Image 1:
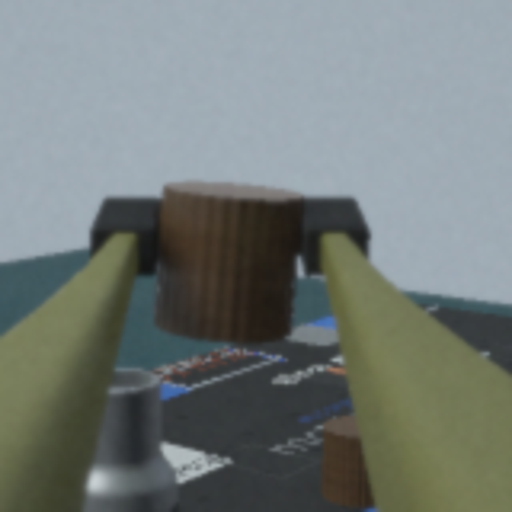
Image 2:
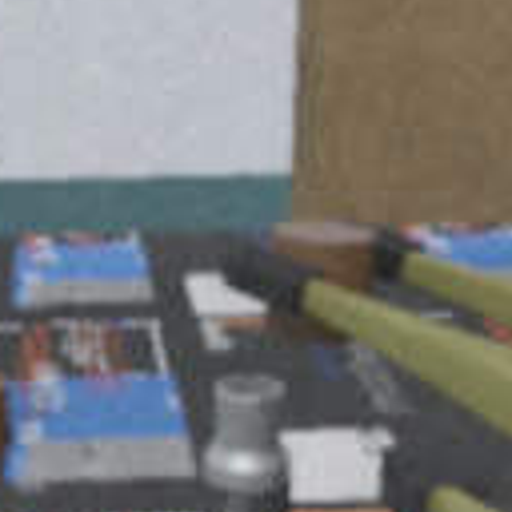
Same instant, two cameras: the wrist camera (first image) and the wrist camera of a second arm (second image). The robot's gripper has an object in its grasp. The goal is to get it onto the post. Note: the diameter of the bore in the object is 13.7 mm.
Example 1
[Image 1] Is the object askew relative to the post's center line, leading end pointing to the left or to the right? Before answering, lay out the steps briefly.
Leading end at [222, 327]
10 mm back along its center line: [228, 257]
If it were straight, that would be at [222, 257]
The difference has a component of 5.6 px to the right
At about 7.12 px/mm, that's 5.6 / 7.12 = 0.8 mm
Its back end leans asin(0.8 / 10) = 5° that way, so its leading end points to the left
Final answer: Left
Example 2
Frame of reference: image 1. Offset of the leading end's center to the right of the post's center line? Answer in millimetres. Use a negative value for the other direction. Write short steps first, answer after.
Leading end at [222, 327], post at [117, 379]
Gap along the axis ≈ 8.2 mm
Pushed straight on, it lands at [222, 383]
Its miss has a component of 105.3 px to the right
Scale that way ≈ 7.0 px/mm
Offset = 105.3 / 7.0 = 15.0 mm
Final answer: 15.0
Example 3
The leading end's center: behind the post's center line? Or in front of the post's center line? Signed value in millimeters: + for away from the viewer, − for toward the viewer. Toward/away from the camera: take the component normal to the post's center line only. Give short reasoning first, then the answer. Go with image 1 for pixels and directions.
Image 1: leading end at [222, 327], post at [117, 379]
Image 2: leading end at [315, 331], post at [249, 387]
Let g be the gap along the axis, d the offset away from image 1's camera, and s the offset to the right in image 1
s ≈ 15.0 mm
In image 1 it looks 6.9 mm out along the axis: 0.97 g + 0.26 d - 0.01 s = 6.9
In image 2 it looks 12.2 mm across the axis (right is positive): -0.76 d + 0.65 s = 12.2
Solving: g = 8.1 mm, d = -3.2 mm
Final answer: -3.2
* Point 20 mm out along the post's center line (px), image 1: [115, 242]
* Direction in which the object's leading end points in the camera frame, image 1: [-0.08, 0.99, 0.11]
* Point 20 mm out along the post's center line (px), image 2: [251, 286]
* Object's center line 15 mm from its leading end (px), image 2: [321, 255]
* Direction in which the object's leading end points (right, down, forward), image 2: [-0.04, 0.94, 0.34]
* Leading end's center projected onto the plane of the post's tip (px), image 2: [313, 371]
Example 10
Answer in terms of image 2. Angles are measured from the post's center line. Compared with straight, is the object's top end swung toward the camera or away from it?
The top end is swung away from the camera.
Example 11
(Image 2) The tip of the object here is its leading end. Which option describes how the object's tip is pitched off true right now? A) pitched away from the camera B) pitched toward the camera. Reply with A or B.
B
